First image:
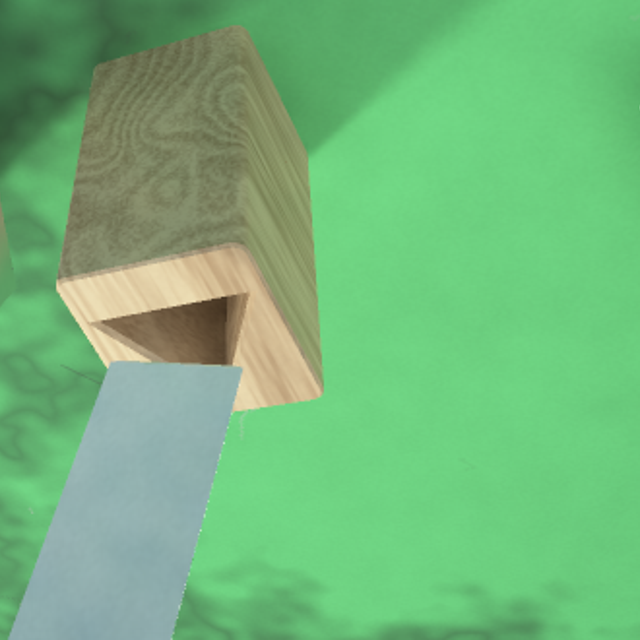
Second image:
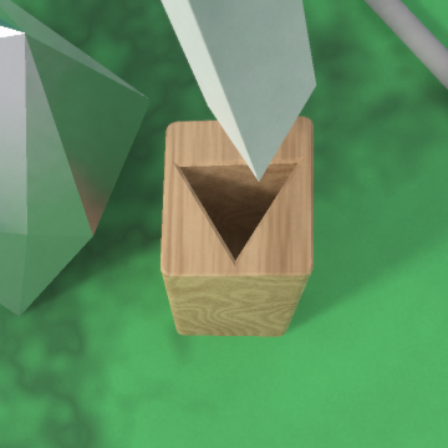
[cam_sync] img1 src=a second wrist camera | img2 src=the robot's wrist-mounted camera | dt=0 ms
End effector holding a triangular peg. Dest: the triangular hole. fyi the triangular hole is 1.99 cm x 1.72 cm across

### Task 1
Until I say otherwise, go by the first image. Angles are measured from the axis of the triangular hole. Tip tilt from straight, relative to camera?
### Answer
5° toward the camera.

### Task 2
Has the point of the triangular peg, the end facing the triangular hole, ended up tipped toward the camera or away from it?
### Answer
Toward the camera

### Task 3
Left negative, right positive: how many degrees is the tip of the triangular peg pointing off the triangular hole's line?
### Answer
13°

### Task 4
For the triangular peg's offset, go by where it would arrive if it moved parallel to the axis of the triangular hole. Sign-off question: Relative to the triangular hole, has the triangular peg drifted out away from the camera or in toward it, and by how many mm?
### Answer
In toward the camera, 6.5 mm

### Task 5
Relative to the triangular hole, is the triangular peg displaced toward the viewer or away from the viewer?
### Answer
Toward the viewer
